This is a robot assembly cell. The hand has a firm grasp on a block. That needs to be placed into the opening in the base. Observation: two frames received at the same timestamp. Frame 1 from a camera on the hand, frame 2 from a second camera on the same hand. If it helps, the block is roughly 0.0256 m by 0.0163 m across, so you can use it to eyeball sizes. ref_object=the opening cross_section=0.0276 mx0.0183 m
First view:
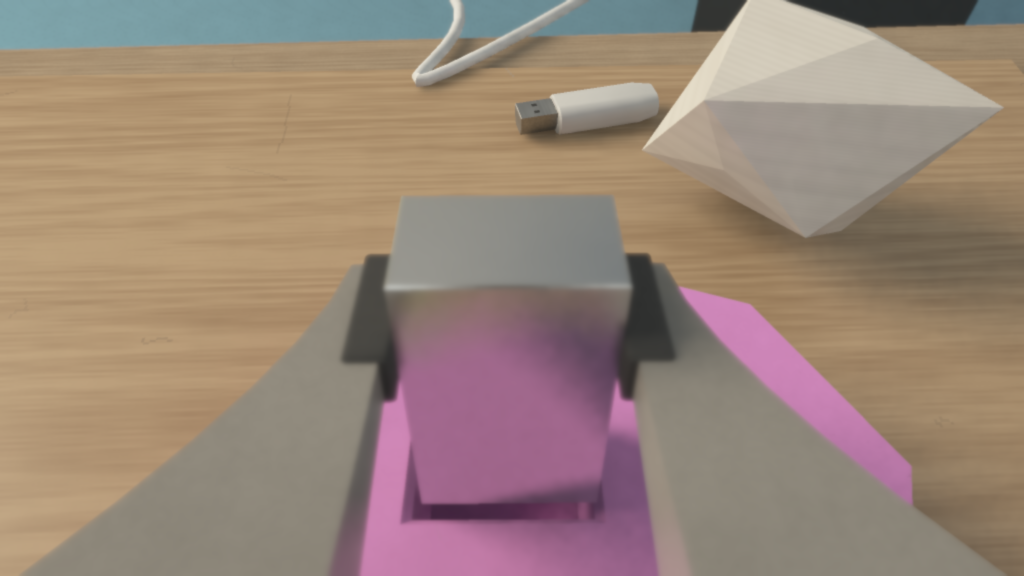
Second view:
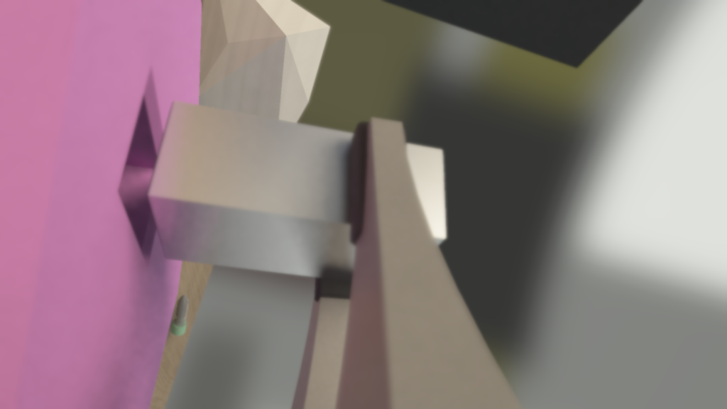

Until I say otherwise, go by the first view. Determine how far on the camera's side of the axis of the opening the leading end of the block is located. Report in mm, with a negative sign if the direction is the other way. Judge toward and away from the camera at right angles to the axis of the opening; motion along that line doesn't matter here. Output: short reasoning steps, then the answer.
The first view: tip at [509, 456], opening at [503, 462]
The second view: tip at [168, 186], opening at [149, 177]
Let g be the gap along the axis, d the offset away from the first view's camera, and s the offset to the right in the first view
s ≈ 0.9 mm
In the first view it looks 1.0 mm out along the axis: 0.56 g + 0.83 d - 0.01 s = 1.0
In the second view it looks 3.0 mm out along the axis: 0.98 g + 0.09 d + 0.17 s = 3.0
Solving: g = 3.0 mm, d = -0.8 mm
So: 0.8
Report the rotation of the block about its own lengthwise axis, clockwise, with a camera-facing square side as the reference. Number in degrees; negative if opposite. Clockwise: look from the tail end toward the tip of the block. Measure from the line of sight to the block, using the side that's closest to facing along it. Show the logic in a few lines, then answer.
Across its tip, its midline runs from [426, 456] to [591, 455]
Square to the camera, that would run from [426, 456] to [591, 455]
So it's rolled about 0°
So: 0
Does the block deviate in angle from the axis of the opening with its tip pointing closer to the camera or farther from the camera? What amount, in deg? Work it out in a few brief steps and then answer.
Tip at [509, 456]
30 mm back along its center line: [508, 322]
If it were straight, that would be at [508, 316]
The difference has a component of 5.3 px closer to the camera
At about 5.54 px/mm, that's 5.3 / 5.54 = 1.0 mm
Its tail end leans asin(1.0 / 30) = 2° that way, so its tip points farther from the camera
So: farther, 2 degrees
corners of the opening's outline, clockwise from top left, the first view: [421, 417], [585, 416], [595, 514], [410, 515]
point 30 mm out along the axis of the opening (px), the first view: [501, 328]
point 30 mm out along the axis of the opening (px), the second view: [329, 199]
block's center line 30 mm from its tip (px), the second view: [344, 213]
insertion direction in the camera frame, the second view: [-0.97, -0.12, -0.22]
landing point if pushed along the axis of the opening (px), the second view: [148, 184]
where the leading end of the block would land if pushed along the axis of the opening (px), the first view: [509, 467]
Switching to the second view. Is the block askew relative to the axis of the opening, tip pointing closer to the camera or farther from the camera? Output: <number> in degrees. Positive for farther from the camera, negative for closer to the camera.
1
